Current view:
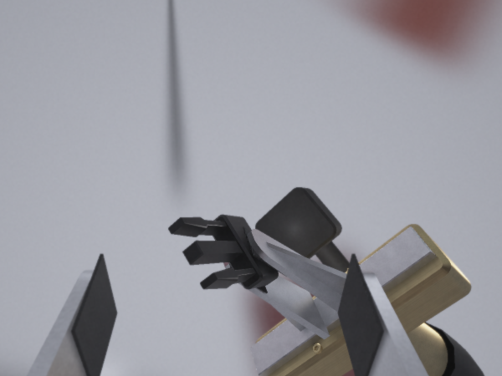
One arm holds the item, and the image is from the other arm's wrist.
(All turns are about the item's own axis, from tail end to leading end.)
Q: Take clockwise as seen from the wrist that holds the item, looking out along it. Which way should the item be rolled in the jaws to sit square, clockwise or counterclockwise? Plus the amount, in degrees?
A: 4° clockwise
